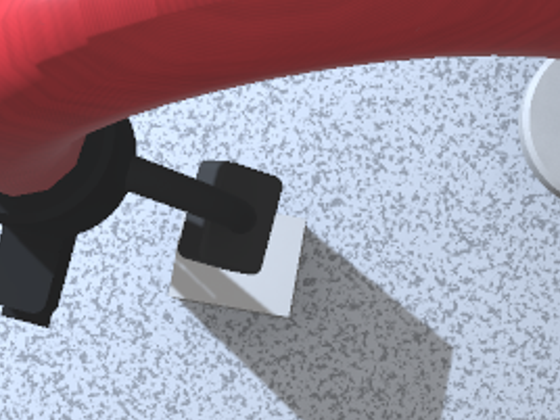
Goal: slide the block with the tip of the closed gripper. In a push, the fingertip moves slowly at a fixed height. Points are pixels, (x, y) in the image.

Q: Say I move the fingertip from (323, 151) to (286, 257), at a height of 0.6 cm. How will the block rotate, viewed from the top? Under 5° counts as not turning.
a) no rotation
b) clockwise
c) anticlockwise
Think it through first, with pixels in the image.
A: In the image, it goes mostly down.
The center of mass is at (239, 260).
The push's line passes right of the center of mass.
Pushing down, right of the center of mass, turns it clockwise.
Answer: b
